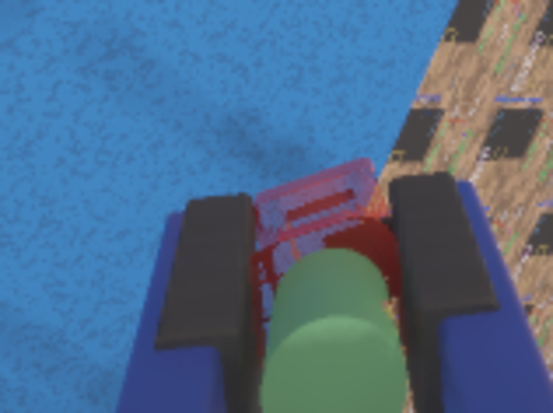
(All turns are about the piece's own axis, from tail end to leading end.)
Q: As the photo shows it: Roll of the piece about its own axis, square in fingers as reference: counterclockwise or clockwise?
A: Counterclockwise
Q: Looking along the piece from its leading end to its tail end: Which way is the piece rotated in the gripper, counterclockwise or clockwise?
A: Clockwise
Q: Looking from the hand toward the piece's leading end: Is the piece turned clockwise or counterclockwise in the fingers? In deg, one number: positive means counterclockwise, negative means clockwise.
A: 12
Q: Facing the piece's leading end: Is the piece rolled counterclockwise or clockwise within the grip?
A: Clockwise
